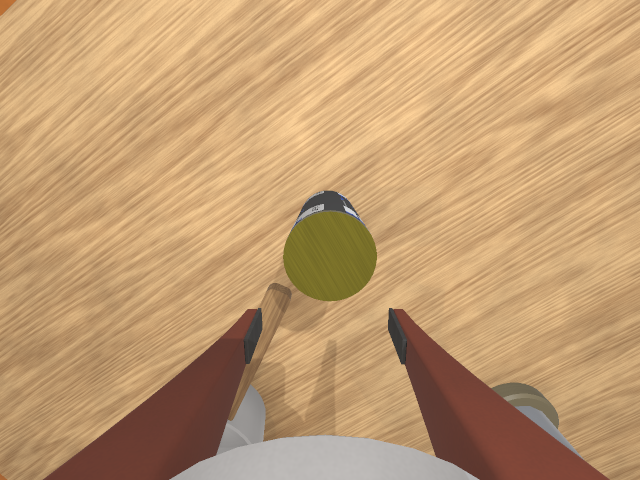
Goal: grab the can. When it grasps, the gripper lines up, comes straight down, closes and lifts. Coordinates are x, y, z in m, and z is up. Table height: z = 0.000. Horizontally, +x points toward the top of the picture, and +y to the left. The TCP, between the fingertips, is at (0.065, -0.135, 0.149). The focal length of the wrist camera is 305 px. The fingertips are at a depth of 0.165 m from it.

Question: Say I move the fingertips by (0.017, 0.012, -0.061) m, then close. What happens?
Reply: A finger hits the can on the way in.

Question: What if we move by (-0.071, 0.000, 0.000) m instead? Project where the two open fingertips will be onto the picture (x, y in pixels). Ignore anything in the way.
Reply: (267, 425) and (381, 426)

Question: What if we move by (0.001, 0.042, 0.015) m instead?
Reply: (171, 330) and (308, 331)

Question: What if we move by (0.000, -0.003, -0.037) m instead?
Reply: (277, 290) and (381, 290)

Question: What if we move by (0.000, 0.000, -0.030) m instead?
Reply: (271, 295) and (378, 295)

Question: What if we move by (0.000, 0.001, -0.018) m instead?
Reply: (266, 303) and (379, 303)

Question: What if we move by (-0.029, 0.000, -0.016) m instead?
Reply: (269, 348) and (380, 348)

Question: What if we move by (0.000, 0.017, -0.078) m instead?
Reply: (259, 269) and (345, 269)

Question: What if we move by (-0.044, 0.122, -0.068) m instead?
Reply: (129, 325) and (214, 325)
